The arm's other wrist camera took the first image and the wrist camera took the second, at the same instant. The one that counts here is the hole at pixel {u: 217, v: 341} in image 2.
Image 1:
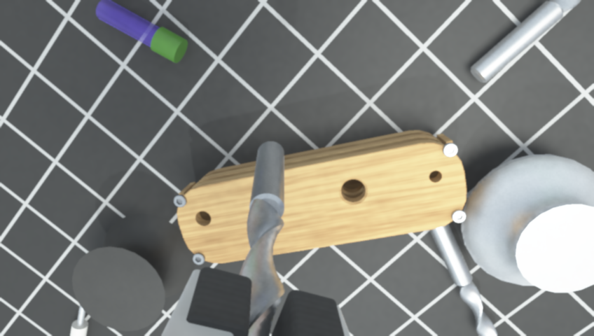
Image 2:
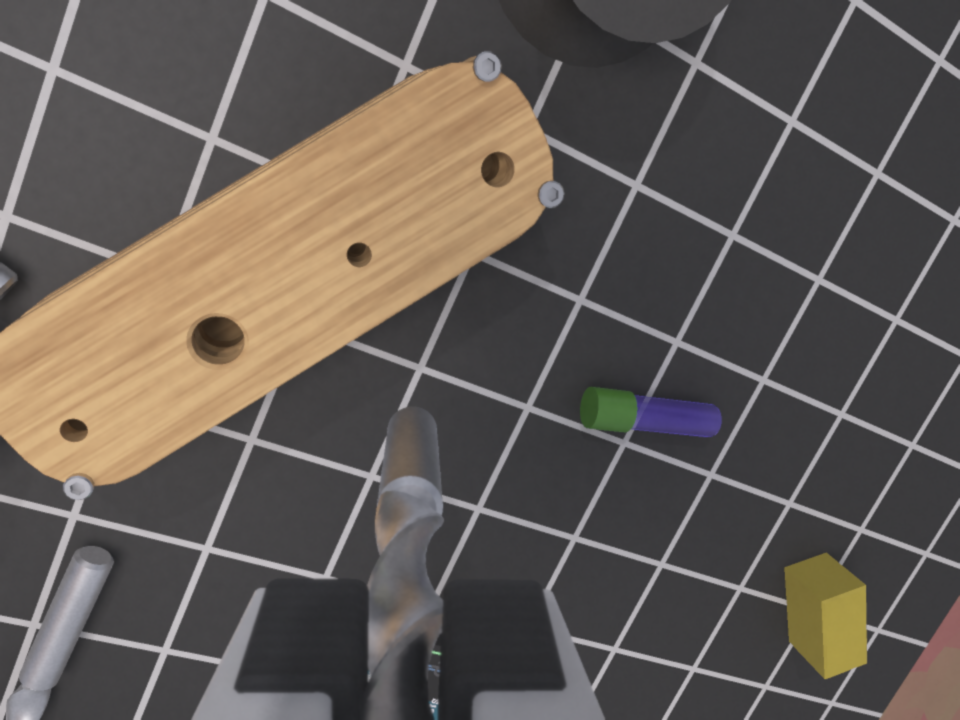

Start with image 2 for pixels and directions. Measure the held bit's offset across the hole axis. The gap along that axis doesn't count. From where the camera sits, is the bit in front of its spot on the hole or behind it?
behind
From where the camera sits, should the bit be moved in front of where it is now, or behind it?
in front
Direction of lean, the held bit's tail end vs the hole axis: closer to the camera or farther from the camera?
Closer
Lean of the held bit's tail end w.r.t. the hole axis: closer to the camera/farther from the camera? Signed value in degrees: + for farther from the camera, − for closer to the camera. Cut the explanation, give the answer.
-7.1
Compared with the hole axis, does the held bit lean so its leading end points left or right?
Right
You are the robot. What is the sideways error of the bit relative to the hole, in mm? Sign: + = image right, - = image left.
+42 mm
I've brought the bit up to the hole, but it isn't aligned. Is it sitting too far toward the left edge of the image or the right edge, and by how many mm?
The right edge, 42 mm
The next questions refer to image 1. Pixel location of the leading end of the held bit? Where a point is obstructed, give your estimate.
x=271, y=152
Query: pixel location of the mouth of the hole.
x=353, y=191
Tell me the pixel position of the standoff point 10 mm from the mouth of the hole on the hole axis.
x=354, y=198
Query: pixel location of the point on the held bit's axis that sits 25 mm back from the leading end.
x=268, y=180
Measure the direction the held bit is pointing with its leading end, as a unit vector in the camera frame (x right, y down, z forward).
[-0.03, -0.43, 0.90]
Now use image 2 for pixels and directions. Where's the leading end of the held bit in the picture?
x=412, y=428
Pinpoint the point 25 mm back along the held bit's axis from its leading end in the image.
x=411, y=467
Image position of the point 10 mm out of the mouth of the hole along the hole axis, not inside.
x=214, y=354
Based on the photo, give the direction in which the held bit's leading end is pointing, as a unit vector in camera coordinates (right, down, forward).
[-0.08, -0.20, 0.98]
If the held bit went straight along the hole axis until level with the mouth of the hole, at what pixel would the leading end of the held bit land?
x=394, y=384
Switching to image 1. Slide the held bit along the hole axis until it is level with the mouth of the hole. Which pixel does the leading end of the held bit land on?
x=280, y=138
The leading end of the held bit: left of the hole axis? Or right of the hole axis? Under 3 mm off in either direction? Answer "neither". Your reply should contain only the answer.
Left
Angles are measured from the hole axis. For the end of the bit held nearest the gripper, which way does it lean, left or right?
right
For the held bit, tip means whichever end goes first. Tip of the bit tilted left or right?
Left
